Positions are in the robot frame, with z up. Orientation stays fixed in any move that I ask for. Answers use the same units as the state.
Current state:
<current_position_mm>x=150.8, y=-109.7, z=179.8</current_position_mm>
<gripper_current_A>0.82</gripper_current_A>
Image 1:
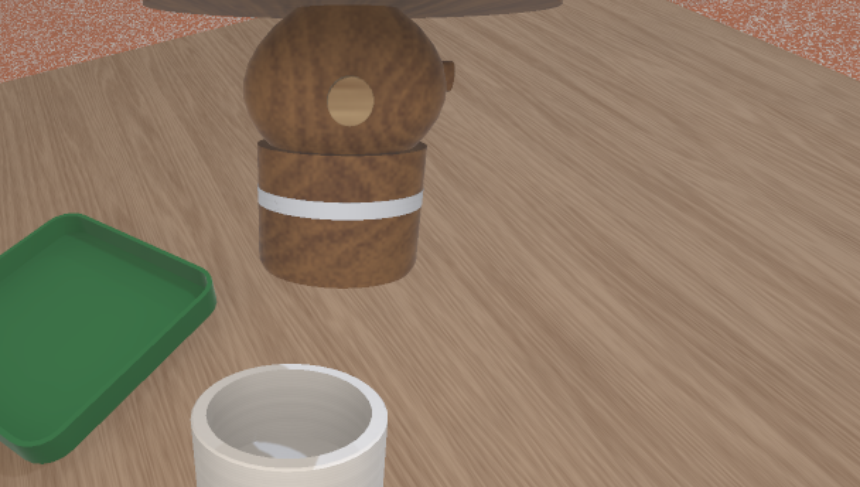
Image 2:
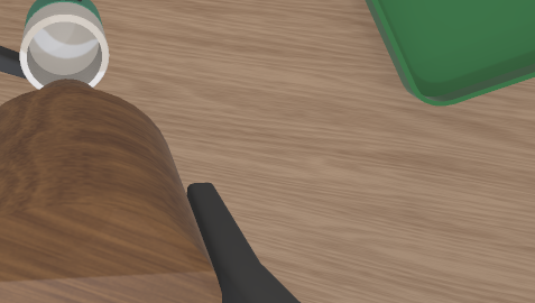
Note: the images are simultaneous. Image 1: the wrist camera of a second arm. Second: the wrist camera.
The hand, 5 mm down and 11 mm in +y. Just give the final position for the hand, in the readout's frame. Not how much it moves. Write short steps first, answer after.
Now at x=150.8, y=-109.7, z=179.8
Move by x=0.0, y=11.0, z=-5.0
x: 150.8 + 0.0 = 150.8
y: -109.7 + 11.0 = -98.7
z: 179.8 - 5.0 = 174.8
Answer: x=150.8, y=-98.7, z=174.8
